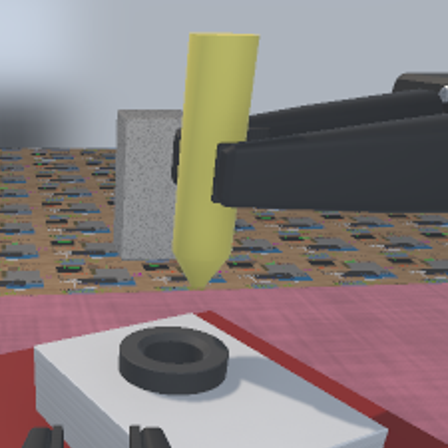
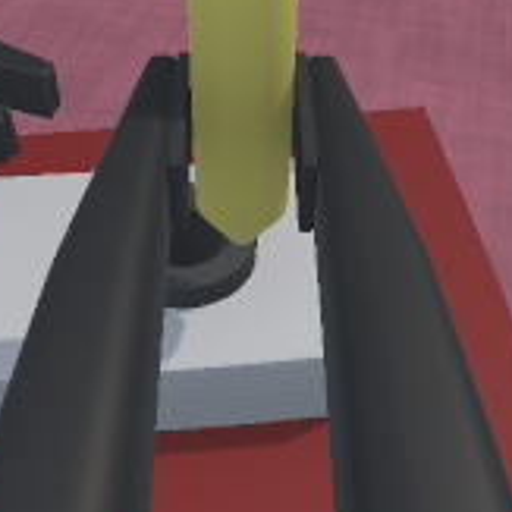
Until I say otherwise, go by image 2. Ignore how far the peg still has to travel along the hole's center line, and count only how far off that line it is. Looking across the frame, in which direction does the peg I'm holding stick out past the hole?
To the right.
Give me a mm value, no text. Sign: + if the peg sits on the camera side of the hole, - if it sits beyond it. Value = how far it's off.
14.8
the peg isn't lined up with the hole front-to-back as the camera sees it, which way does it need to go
back, away from the camera
